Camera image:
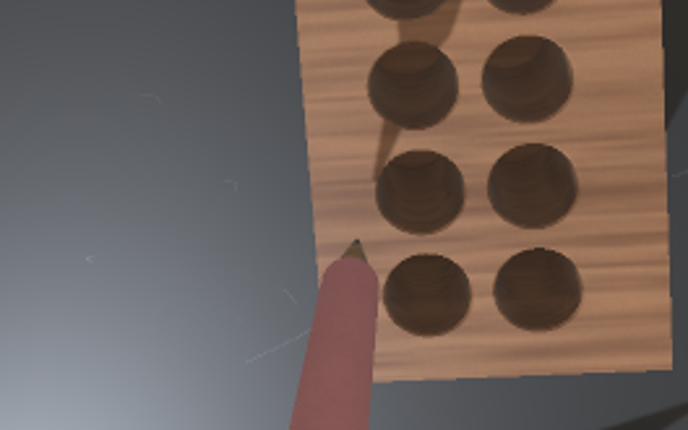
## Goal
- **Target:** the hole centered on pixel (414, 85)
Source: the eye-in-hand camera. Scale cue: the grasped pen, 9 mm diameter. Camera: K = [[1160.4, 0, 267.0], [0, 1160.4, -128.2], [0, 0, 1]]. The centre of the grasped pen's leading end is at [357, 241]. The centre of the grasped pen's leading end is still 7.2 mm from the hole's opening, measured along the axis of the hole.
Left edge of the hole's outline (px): [369, 89]
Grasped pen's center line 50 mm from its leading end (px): [338, 366]
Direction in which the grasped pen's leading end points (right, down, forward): [0.13, -0.01, 0.99]
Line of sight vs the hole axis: 20.3°
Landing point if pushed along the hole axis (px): [356, 222]
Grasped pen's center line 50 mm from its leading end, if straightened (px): [362, 424]
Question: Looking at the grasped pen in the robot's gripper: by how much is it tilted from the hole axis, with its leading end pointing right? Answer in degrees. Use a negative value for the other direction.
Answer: 2.8
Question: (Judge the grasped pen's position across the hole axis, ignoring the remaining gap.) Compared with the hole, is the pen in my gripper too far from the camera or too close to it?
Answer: It's too far from the camera.
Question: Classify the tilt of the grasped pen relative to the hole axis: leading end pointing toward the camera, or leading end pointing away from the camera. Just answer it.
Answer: Away
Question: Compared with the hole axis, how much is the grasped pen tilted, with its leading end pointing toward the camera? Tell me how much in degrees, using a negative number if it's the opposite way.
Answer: -9.3
